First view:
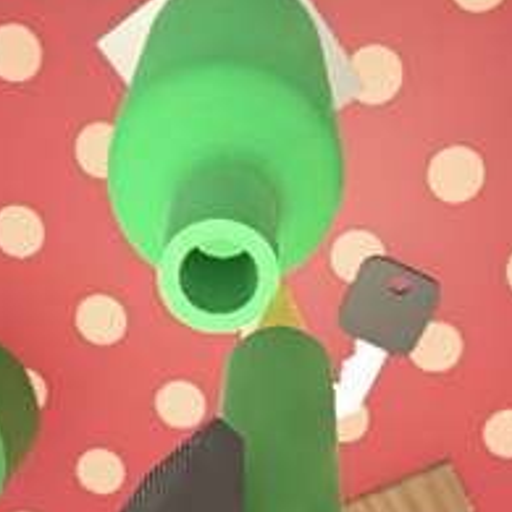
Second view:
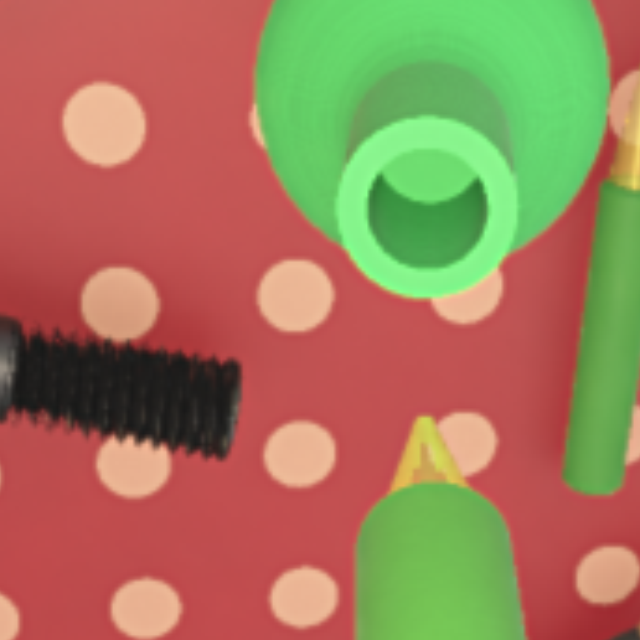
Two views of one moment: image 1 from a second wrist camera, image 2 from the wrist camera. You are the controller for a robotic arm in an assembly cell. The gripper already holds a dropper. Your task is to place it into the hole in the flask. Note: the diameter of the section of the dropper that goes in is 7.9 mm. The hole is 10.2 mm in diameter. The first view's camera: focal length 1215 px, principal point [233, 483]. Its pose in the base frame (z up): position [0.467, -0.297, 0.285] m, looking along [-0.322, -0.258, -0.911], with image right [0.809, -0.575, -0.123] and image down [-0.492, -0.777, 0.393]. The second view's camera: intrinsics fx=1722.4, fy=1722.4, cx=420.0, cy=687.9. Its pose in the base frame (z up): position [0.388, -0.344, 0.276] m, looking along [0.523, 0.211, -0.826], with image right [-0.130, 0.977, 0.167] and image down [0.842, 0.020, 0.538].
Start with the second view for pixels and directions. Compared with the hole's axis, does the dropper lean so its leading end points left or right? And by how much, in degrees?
2 degrees left
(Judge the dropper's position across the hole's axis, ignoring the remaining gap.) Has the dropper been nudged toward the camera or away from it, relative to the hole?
Away from it
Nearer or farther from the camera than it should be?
farther
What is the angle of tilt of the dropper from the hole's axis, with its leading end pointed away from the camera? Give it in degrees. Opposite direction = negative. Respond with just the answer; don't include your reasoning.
0
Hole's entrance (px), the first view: [218, 277]
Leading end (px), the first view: [281, 292]
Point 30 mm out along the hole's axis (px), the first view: [211, 388]
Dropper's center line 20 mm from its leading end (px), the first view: [279, 372]
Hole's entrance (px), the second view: [427, 210]
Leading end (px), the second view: [424, 425]
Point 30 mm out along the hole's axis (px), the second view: [422, 338]
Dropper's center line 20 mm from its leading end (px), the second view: [433, 545]
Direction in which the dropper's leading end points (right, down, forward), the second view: [-0.03, -0.52, 0.85]
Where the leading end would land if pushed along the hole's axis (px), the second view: [427, 328]
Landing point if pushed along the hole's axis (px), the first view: [278, 223]
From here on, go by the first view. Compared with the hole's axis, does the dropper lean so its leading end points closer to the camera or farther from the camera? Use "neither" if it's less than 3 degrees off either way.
neither
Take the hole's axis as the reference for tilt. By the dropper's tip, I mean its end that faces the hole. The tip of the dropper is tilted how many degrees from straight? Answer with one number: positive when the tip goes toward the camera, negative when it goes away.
-2°
